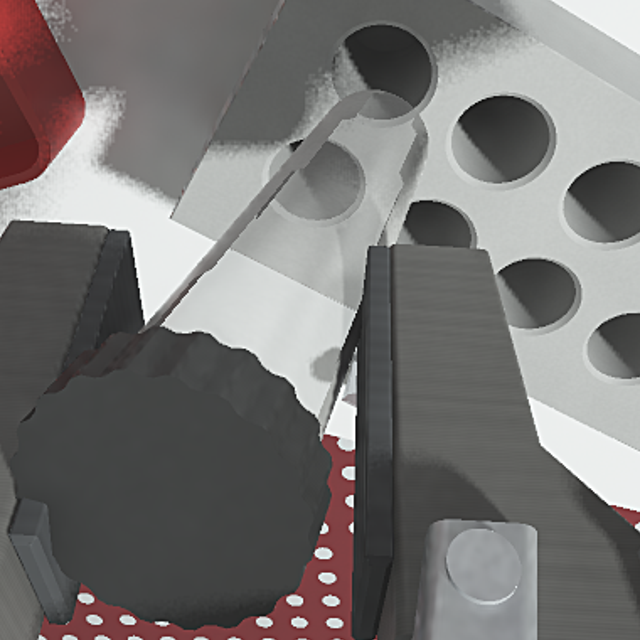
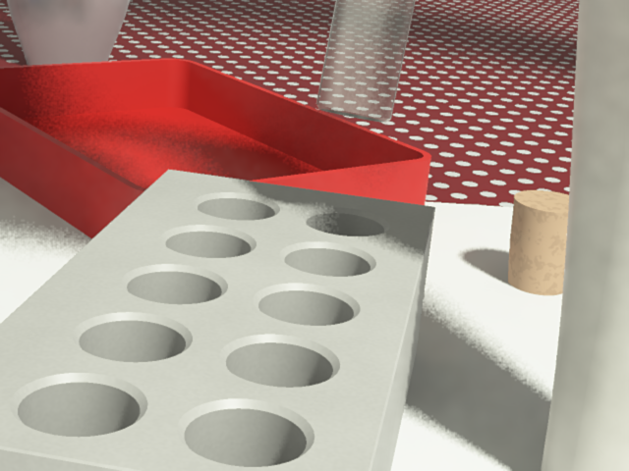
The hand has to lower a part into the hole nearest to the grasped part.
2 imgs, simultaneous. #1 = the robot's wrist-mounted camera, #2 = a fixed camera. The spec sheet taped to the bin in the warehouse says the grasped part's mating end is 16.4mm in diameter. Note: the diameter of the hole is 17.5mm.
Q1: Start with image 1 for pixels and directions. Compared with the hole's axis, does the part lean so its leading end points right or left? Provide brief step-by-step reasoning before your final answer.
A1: Leading end at (374, 142)
50 mm back along its center line: (287, 290)
If it were straight, that would be at (355, 362)
The difference has a component of 72.8 px left
At about 10.16 px/mm, that's 72.8 / 10.16 = 7.2 mm
Its back end leans asin(7.2 / 50) = 8° that way, so its leading end points right
Answer: Right
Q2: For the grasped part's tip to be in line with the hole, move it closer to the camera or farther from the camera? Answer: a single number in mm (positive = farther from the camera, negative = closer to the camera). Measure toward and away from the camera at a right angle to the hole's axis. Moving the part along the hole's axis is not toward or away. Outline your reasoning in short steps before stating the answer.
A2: Image 1: leading end at (374, 142), hole at (381, 75)
Image 2: leading end at (352, 115), hole at (345, 221)
Let g be the gap along the axis, d the offset away from image 1's camera, and s the offset to the right in image 1
s ≈ -0.1 mm
In image 1 it looks 9.8 mm out along the axis: 0.37 g + 0.93 d = 9.8
In image 2 it looks 22.8 mm out along the axis: 0.95 g - 0.11 d - 0.3 s = 22.8
Solving: g = 24.1 mm, d = 1.0 mm
Answer: -1.0
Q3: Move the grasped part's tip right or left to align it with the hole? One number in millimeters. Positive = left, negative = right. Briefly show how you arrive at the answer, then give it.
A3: Leading end at (374, 142), hole at (381, 75)
Gap along the axis ≈ 24.1 mm
Pushed straight in, it lands at (380, 81)
Its miss has a component of 0.3 px left
Scale that way ≈ 5.77 px/mm
Offset = 0.3 / 5.77 = 0.1 mm
Answer: -0.1
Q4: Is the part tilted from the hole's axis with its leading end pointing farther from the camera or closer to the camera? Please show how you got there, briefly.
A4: Leading end at (374, 142)
50 mm back along its center line: (287, 290)
If it were straight, that would be at (355, 362)
The difference has a component of 58.4 px closer to the camera
At about 7.98 px/mm, that's 58.4 / 7.98 = 7.3 mm
Its back end leans asin(7.3 / 50) = 8° that way, so its leading end points farther from the camera
Answer: Farther
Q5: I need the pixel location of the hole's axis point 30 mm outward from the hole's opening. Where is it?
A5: (374, 154)
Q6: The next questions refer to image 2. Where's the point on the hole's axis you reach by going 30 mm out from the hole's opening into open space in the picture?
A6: (360, 88)
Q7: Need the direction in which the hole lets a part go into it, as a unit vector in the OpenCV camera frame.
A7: [-0.09, 0.94, 0.33]
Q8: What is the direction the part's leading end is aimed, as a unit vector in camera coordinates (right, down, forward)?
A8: [-0.19, 0.97, 0.15]
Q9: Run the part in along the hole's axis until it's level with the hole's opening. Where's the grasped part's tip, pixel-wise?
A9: (341, 221)
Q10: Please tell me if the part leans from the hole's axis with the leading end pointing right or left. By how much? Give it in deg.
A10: Left, 5°
